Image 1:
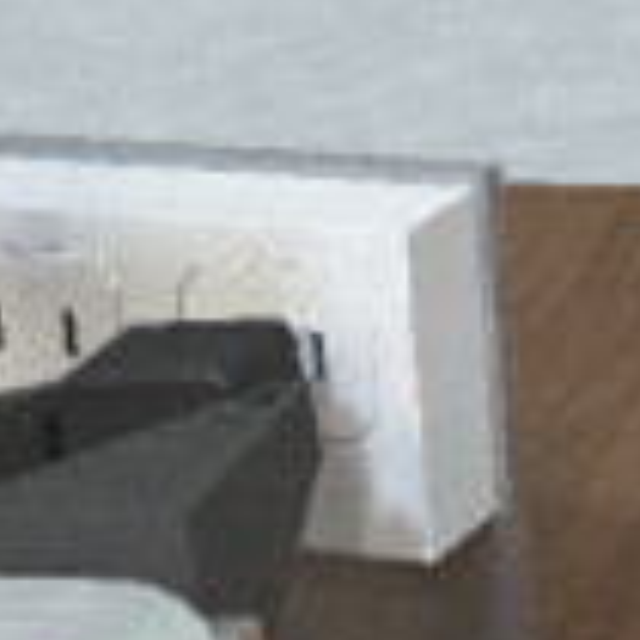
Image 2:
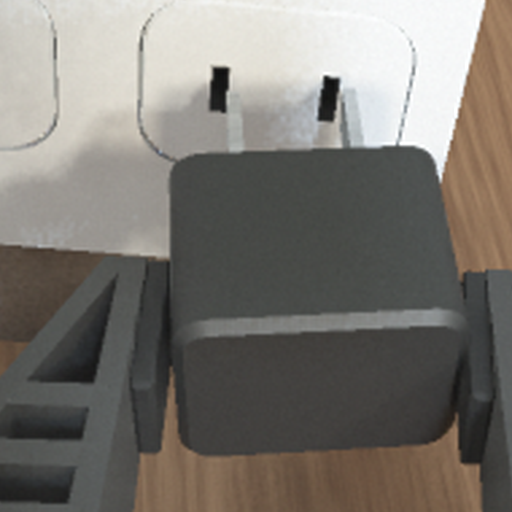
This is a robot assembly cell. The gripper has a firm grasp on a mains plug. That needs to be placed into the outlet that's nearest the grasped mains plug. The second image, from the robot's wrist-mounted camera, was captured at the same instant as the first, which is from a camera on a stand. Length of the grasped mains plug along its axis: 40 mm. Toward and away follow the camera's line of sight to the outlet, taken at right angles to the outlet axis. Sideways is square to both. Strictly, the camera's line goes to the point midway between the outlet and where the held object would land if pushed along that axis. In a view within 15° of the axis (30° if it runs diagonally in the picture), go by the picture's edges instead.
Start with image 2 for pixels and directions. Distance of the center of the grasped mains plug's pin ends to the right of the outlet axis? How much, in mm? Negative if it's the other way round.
1.9

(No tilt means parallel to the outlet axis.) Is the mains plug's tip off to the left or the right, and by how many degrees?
The left, 5°

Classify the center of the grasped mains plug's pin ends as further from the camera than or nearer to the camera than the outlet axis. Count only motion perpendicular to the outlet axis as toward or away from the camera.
Nearer

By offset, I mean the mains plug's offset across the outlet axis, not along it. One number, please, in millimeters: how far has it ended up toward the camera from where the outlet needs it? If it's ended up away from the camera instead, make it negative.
+2.5 mm

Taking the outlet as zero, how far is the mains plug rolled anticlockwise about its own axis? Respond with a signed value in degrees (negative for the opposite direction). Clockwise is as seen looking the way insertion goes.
5

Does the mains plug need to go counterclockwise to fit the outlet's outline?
No

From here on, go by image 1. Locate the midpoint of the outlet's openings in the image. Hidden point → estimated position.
(277, 352)

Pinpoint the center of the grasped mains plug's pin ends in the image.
(268, 348)

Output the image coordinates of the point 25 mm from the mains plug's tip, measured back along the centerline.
(194, 409)

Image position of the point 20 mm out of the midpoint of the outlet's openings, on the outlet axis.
(208, 400)

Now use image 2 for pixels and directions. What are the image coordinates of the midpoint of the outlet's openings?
(274, 94)

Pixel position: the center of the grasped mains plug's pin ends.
(290, 108)

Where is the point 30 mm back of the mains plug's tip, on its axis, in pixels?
(312, 314)

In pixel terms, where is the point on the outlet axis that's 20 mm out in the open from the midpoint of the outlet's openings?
(269, 216)

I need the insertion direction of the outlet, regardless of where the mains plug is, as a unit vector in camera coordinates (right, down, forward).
[0.00, -0.72, 0.69]

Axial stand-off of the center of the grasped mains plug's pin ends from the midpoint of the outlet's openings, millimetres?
5.4 mm

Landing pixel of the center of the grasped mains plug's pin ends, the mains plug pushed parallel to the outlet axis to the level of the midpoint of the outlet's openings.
(291, 78)

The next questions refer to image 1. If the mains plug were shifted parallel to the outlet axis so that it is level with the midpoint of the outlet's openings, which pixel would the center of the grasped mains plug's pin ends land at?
(286, 335)

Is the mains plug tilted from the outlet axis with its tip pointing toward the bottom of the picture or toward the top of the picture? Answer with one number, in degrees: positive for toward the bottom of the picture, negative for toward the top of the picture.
-3

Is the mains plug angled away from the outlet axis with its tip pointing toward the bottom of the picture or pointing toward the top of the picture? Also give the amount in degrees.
Up, 3°
